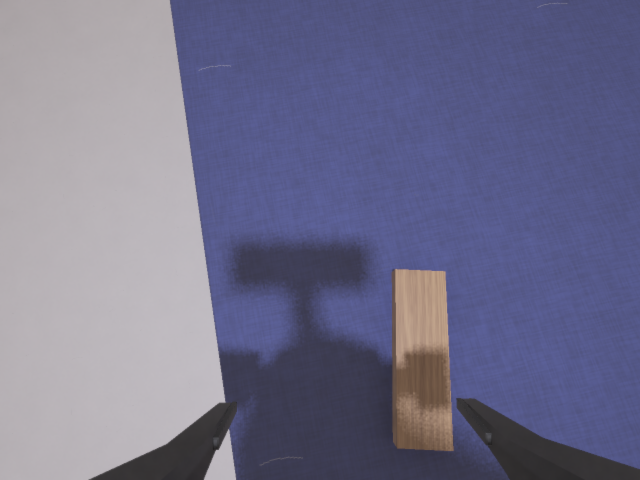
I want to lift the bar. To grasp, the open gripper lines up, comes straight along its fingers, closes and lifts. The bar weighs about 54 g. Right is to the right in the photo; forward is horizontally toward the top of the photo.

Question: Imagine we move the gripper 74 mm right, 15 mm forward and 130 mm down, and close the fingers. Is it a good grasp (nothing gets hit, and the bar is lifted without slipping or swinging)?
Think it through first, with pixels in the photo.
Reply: Open fingertips: [368, 350] and [485, 348]
Their height above the table: 12 mm
Way in: clear.
The fingers overlap it by 5 mm from their tips.
Width at the pads: 42 mm
Once gripped, the pads press on it head-on.
Weight: about 54 g
Center of mass: [419, 353]
The pads can hold that.
Answer: Yes.

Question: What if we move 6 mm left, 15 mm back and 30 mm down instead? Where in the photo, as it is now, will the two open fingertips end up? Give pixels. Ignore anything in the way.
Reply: [237, 424] and [424, 421]

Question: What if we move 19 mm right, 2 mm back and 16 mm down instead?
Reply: [284, 403] and [483, 400]

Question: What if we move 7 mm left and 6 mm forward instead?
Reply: [221, 391] and [438, 387]

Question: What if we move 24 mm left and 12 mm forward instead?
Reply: [183, 375] and [397, 371]

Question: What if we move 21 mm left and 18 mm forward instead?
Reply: [191, 362] and [403, 359]

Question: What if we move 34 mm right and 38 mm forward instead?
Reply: [315, 315] and [521, 311]

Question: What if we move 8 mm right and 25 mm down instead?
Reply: [265, 394] and [452, 391]

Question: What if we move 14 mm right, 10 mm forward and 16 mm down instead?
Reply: [275, 377] and [470, 374]
